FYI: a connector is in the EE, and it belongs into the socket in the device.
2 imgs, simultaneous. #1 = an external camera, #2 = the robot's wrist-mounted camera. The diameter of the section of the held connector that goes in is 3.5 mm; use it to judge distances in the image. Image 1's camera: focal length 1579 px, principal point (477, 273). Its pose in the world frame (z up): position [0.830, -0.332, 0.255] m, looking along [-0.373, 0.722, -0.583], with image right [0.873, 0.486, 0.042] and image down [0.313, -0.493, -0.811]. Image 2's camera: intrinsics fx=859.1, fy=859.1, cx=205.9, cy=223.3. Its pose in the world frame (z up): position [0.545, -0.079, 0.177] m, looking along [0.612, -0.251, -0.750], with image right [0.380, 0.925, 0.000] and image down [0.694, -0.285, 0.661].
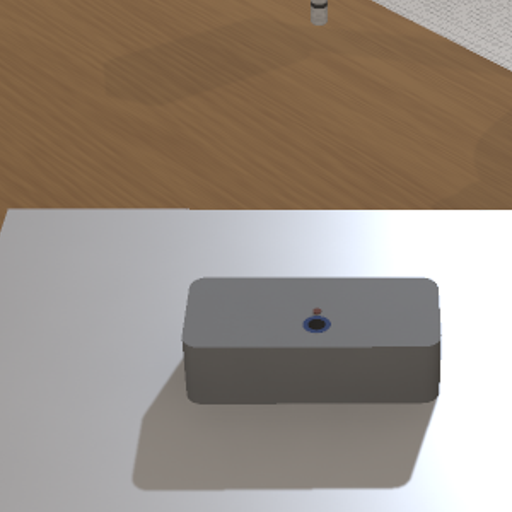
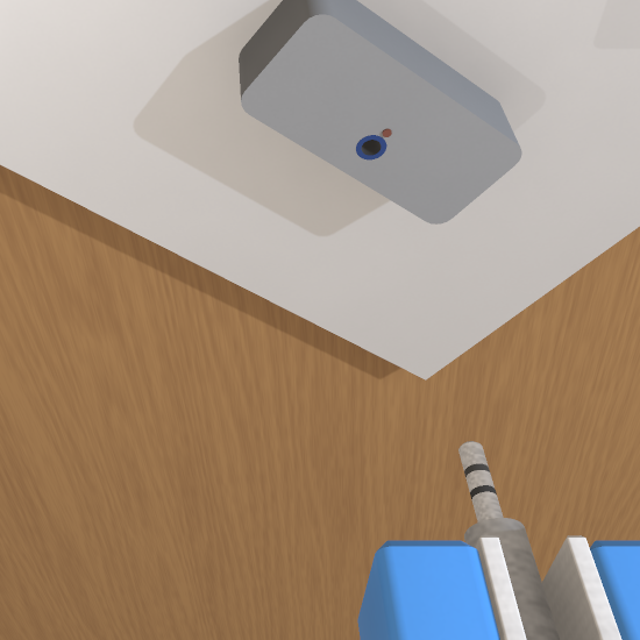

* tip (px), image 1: (319, 23)
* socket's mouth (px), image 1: (316, 324)
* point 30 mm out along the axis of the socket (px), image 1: (314, 218)
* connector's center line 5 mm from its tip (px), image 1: (318, 1)
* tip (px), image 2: (469, 445)
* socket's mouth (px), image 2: (371, 147)
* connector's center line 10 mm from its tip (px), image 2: (486, 506)
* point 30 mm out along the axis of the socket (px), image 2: (393, 240)
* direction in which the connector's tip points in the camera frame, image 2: [-0.01, -0.66, 0.75]
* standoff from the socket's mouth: 77.0 mm
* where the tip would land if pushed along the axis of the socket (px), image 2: (387, 141)
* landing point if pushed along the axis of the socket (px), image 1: (324, 316)
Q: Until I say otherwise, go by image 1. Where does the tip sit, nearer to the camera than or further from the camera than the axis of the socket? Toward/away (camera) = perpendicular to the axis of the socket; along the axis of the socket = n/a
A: further
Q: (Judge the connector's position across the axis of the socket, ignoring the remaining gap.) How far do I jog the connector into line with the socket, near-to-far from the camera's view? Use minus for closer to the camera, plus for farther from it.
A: -3.2 mm
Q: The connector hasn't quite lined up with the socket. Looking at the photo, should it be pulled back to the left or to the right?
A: It should be pulled back to the left.
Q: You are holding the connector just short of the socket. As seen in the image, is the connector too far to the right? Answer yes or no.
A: Yes
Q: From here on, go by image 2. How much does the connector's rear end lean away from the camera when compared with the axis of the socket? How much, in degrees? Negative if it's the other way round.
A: 0
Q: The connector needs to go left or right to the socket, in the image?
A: Left
